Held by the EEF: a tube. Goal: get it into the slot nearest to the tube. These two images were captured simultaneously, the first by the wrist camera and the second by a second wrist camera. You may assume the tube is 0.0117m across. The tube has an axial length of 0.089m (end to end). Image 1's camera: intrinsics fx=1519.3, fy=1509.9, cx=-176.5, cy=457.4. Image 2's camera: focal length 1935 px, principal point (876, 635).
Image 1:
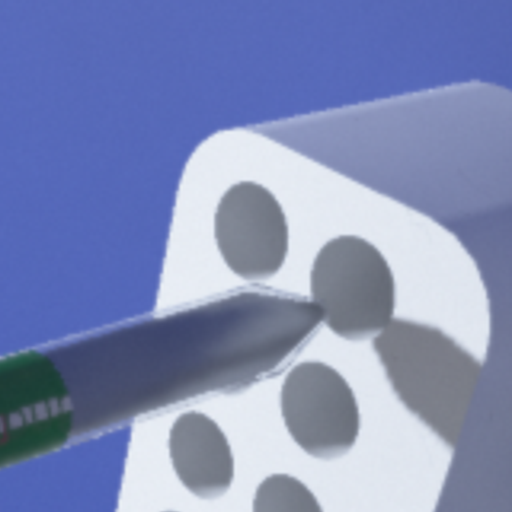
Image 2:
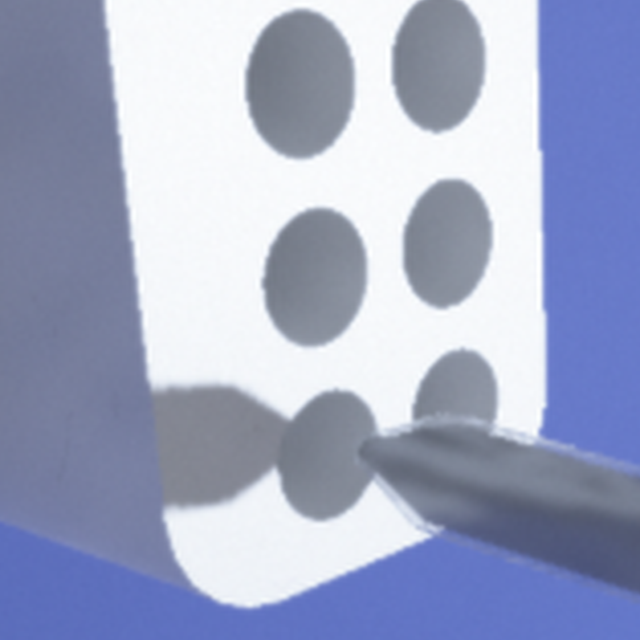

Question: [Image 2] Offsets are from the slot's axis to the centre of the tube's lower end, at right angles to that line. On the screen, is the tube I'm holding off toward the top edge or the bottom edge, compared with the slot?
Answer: top
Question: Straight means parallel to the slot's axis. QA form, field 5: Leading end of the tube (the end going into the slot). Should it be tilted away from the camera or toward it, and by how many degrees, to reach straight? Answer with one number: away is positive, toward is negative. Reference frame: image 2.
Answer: -2°
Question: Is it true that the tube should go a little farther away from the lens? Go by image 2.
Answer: Yes
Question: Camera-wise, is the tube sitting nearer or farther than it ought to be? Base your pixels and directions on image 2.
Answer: nearer
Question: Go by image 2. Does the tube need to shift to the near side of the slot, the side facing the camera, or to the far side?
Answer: far
